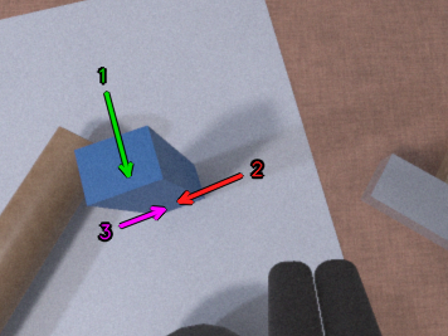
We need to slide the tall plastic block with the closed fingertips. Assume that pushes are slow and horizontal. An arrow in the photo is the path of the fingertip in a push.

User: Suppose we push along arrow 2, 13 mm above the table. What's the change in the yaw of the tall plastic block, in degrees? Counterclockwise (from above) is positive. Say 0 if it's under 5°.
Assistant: -58
